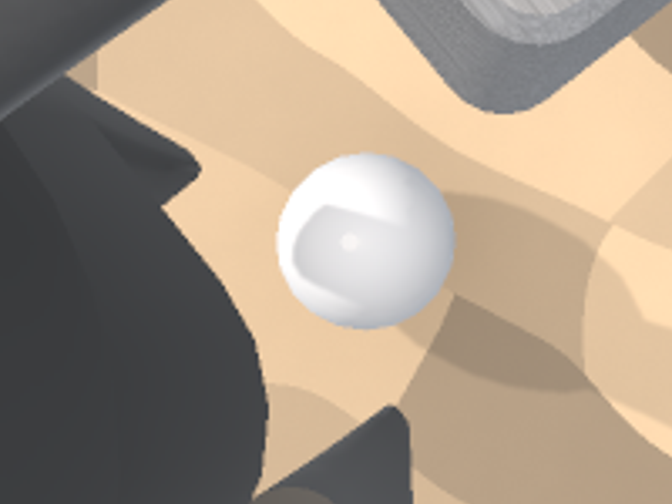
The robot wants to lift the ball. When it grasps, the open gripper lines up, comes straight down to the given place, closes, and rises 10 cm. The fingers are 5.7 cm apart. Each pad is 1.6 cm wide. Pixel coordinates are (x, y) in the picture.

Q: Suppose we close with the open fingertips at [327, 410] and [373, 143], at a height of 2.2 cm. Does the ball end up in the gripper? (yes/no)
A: yes
